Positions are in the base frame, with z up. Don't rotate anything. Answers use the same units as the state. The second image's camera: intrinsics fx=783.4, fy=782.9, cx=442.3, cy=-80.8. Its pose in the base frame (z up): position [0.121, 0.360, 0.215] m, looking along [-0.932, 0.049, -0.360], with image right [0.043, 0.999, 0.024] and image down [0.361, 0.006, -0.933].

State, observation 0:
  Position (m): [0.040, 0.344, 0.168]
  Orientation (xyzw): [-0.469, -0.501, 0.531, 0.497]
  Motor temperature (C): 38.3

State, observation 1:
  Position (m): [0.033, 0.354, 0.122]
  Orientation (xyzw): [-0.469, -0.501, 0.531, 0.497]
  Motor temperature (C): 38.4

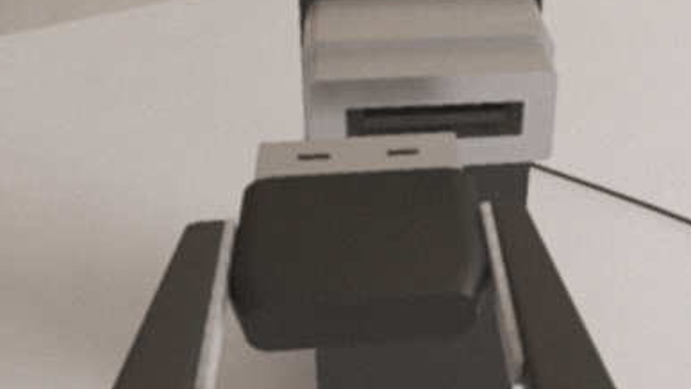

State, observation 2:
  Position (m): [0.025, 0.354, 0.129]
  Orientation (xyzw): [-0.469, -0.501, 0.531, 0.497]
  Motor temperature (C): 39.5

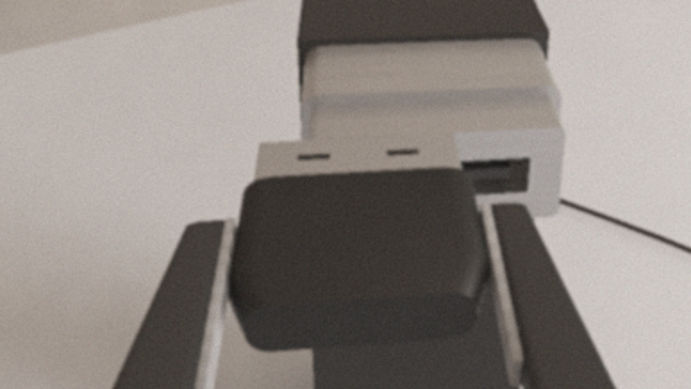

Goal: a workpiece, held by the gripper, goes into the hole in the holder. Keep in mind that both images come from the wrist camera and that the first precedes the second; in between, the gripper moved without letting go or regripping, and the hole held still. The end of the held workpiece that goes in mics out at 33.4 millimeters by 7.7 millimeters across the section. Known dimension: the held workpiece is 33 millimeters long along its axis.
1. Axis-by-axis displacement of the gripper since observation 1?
[-0.008, 0.000, 0.007]
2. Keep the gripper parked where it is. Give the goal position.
[0.025, 0.354, 0.129]
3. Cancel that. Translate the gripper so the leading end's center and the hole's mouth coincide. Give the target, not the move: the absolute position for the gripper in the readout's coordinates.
[0.022, 0.368, 0.121]
